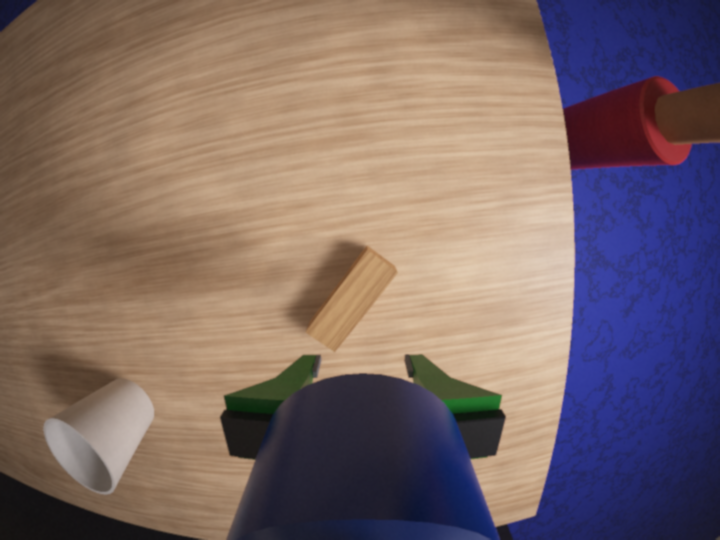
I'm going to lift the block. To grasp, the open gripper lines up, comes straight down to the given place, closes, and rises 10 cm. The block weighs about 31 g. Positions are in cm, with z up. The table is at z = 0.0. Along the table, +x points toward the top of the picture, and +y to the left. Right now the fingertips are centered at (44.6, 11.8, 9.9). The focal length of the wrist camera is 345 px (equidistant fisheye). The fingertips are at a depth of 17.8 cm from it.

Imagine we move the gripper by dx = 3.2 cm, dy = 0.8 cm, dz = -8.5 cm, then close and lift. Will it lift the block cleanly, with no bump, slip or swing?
No.

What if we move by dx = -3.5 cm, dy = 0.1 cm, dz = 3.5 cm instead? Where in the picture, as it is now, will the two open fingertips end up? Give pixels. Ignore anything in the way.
(315, 451) and (405, 451)

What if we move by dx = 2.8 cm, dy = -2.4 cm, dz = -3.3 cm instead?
(365, 291) and (438, 290)

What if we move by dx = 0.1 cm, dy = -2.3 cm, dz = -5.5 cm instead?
(364, 319) and (428, 318)

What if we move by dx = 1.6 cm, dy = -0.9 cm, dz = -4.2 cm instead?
(341, 304) and (411, 303)
